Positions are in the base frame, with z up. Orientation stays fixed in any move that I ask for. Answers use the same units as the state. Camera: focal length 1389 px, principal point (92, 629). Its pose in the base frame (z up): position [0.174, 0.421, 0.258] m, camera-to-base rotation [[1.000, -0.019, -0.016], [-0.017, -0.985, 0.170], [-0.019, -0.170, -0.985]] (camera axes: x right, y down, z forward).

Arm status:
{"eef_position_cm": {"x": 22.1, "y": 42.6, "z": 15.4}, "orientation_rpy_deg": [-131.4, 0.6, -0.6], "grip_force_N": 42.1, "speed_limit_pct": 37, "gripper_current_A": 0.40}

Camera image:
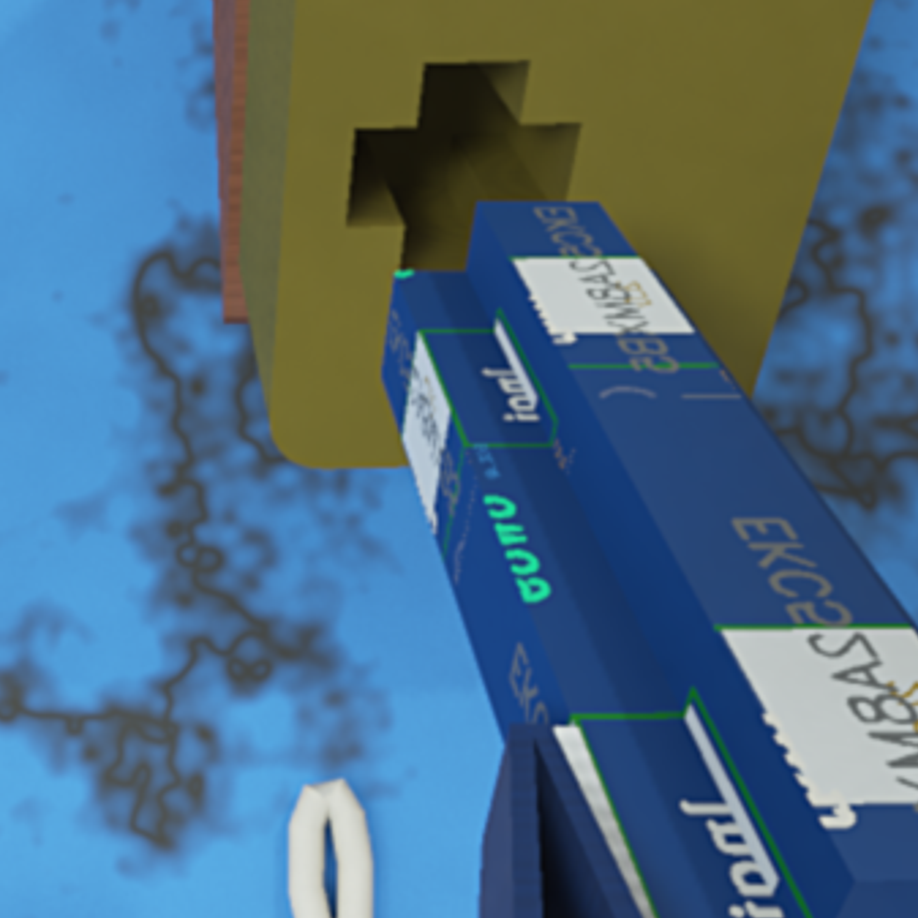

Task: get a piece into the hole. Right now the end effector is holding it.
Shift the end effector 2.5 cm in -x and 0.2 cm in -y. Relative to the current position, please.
{"x": -2.5, "y": -0.2, "z": 0.0}

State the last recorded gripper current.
0.40 A

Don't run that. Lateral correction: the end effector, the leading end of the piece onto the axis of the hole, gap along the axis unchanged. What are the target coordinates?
{"x": 22.1, "y": 42.9, "z": 15.7}
